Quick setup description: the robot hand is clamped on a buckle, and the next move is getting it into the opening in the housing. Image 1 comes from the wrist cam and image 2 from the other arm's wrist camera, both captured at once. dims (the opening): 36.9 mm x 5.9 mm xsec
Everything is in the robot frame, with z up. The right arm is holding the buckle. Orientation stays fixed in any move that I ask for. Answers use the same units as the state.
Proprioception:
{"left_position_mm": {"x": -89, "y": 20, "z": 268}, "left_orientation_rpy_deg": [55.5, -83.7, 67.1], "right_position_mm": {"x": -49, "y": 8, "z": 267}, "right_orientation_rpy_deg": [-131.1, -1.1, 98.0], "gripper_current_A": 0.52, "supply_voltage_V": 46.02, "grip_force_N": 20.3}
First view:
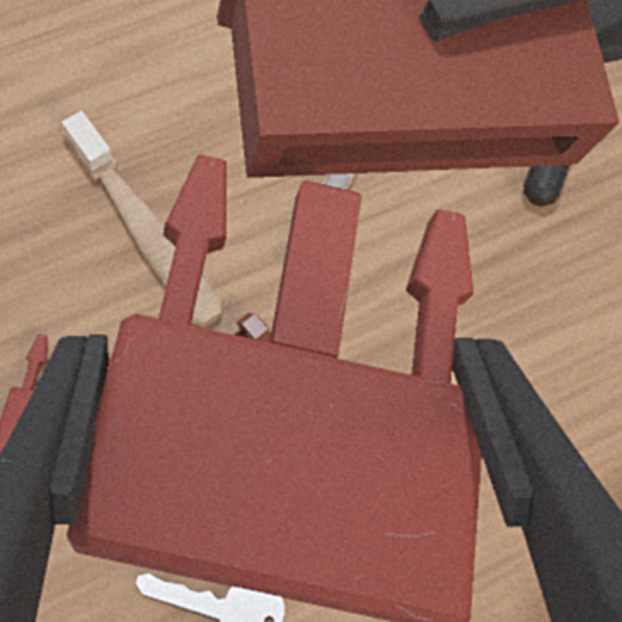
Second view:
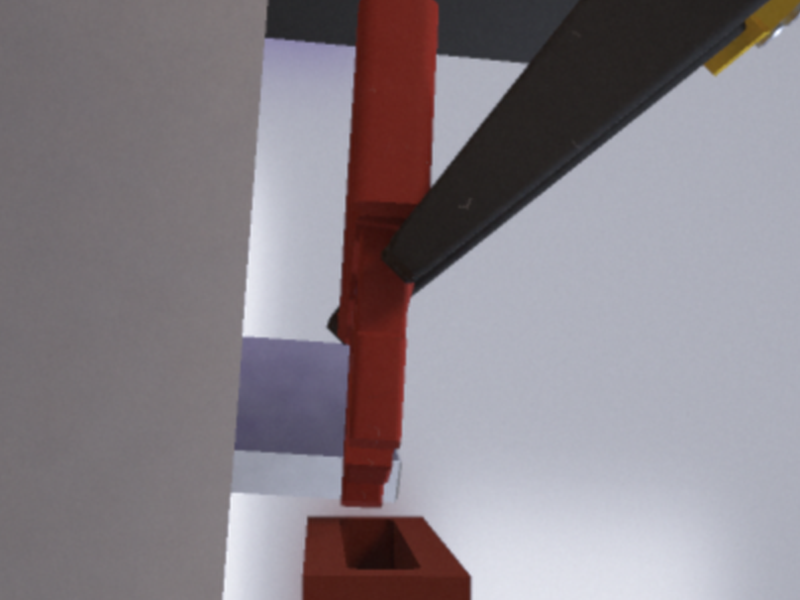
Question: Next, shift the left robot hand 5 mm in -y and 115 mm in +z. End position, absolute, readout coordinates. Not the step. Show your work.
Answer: Now at {"x": -89, "y": 20, "z": 268}
Move by {"x": 0, "y": -5, "z": 115}
x: -89 + 0 = -89
y: 20 - 5 = 15
z: 268 + 115 = 383
=> {"x": -89, "y": 15, "z": 383}
